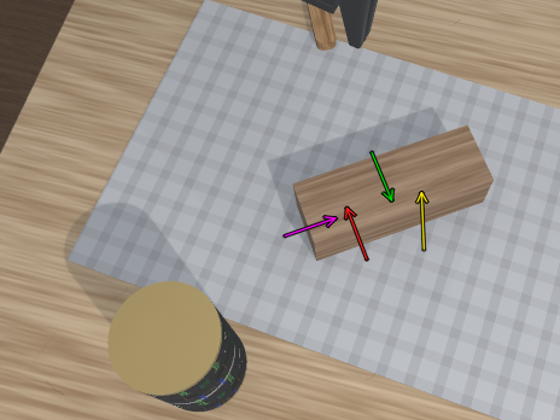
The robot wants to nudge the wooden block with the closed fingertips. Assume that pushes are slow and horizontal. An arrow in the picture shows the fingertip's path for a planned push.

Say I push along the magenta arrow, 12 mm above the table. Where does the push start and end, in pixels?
From (284, 236) to (335, 218)

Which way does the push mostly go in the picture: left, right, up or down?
right

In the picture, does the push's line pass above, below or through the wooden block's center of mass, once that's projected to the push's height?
Through it

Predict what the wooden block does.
It slides along with almost no turn.
